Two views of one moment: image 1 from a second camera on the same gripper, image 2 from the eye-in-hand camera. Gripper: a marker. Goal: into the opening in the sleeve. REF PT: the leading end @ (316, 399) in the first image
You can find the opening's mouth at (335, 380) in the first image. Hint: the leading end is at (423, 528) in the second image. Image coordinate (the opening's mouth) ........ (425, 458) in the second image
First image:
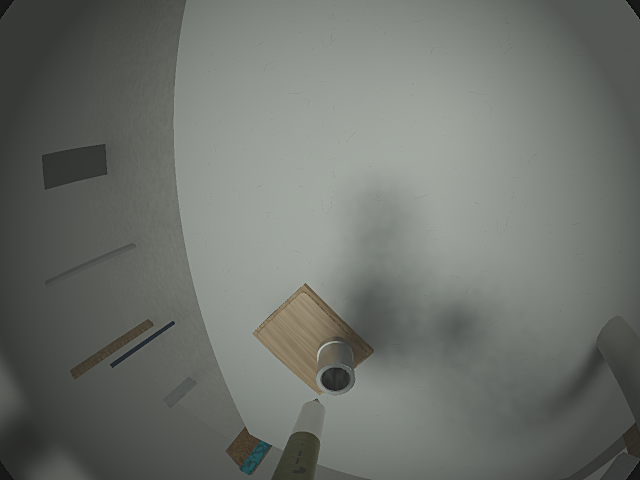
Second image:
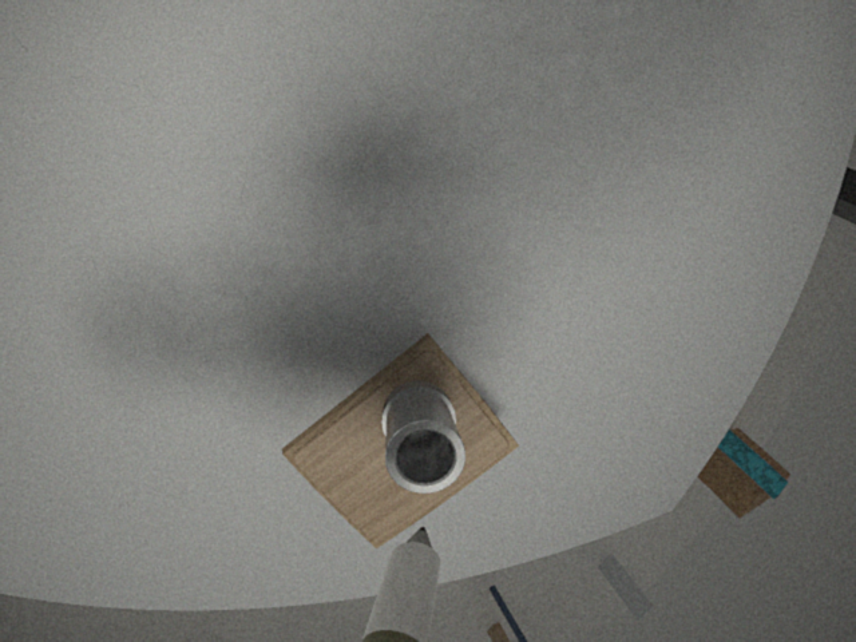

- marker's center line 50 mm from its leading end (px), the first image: (306, 435)
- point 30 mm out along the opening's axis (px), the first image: (335, 400)
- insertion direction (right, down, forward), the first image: [0.05, 0.03, 1.00]
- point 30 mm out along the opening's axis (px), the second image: (431, 492)
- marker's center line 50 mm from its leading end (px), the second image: (399, 627)
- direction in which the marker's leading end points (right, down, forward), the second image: [0.12, -0.14, 0.98]
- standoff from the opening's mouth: 32.2 mm
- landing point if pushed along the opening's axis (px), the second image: (417, 487)
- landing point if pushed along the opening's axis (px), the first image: (319, 378)
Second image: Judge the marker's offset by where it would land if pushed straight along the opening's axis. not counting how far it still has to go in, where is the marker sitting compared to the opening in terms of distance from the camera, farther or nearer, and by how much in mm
farther, 12.9 mm
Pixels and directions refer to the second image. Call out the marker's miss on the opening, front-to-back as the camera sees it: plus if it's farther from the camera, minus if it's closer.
+12.9 mm
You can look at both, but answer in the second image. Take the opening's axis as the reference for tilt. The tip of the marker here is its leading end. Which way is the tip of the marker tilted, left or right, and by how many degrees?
Right, 11 degrees
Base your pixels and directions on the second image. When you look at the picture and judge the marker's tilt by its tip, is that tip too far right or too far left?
The tip is too far right.
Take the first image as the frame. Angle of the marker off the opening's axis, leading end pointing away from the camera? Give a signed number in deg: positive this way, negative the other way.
11
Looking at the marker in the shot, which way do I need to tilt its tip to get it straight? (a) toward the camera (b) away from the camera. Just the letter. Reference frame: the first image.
a
